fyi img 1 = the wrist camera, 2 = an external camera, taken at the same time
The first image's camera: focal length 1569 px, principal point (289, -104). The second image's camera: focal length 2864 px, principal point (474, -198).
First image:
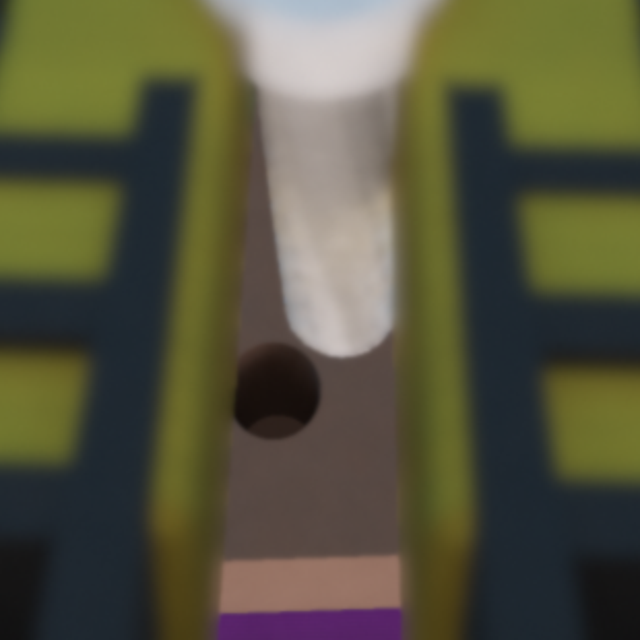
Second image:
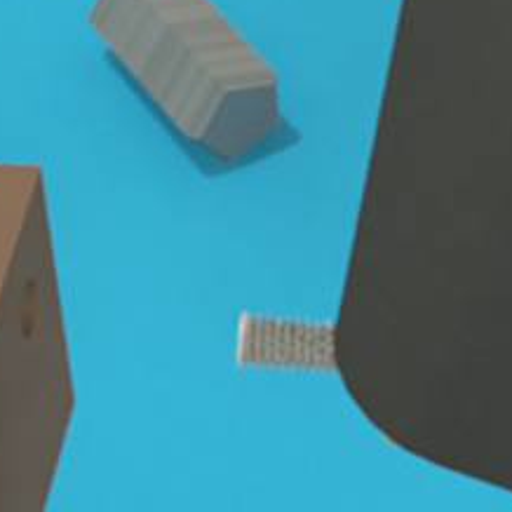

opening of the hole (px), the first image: (273, 390)
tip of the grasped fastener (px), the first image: (342, 303)
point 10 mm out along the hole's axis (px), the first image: (270, 350)
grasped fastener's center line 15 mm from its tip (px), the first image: (335, 178)
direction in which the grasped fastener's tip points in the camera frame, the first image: [0.05, 0.58, 0.81]
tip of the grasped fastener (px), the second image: (240, 339)
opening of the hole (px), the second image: (28, 307)
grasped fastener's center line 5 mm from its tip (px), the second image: (287, 343)
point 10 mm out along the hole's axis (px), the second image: (120, 313)
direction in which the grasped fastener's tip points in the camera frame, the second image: [-1.00, -0.09, 0.01]
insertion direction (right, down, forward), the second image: [-1.00, -0.04, 0.09]
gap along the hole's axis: 23.6 mm
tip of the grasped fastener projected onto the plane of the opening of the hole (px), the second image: (19, 326)
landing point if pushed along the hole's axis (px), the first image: (334, 406)
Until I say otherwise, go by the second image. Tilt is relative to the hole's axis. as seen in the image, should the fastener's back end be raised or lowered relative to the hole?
it should be raised.
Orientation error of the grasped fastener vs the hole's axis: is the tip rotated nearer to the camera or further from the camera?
nearer
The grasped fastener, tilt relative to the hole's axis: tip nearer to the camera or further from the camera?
nearer
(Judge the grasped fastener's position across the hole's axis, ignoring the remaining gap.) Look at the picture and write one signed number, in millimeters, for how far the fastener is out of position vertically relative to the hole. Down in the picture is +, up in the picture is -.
+2.0 mm
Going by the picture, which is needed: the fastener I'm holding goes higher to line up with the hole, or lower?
higher
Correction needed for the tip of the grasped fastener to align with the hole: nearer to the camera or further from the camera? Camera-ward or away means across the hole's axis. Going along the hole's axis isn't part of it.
further
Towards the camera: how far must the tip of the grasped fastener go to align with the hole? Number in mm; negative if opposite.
-3.6
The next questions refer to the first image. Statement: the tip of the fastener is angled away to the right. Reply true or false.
true
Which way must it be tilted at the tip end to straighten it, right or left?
left
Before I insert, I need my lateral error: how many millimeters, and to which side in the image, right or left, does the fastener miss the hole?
4.0 mm, right
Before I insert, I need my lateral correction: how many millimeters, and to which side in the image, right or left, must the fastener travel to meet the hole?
4.0 mm, left
